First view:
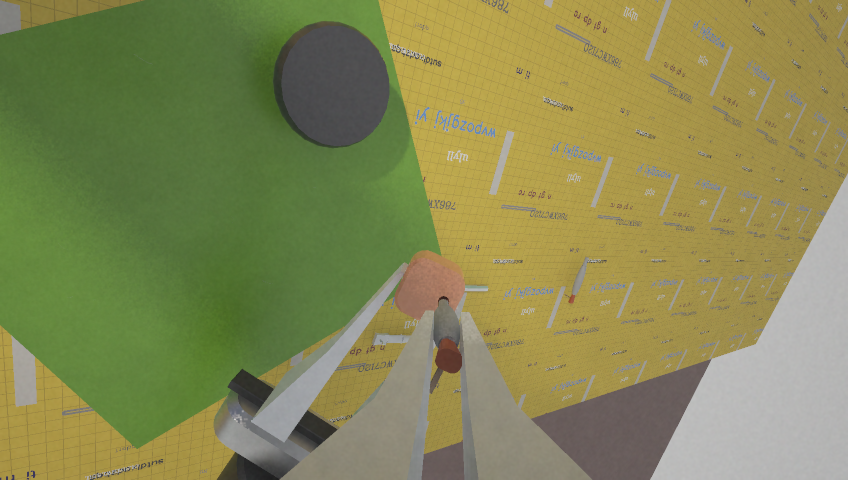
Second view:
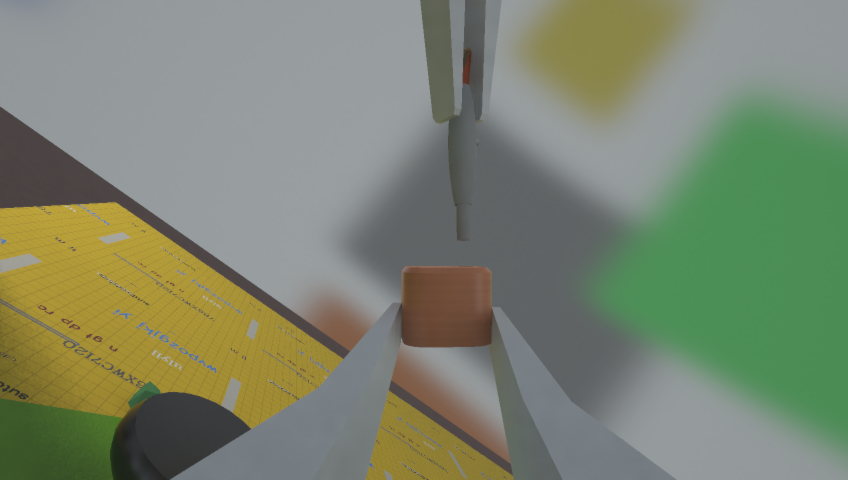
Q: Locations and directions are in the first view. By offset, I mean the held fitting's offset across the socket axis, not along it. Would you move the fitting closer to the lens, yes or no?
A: No

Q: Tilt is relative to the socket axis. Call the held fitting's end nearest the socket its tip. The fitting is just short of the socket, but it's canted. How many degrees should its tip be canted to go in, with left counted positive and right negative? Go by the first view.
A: -2°

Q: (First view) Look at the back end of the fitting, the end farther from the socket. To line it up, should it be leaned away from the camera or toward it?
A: Away
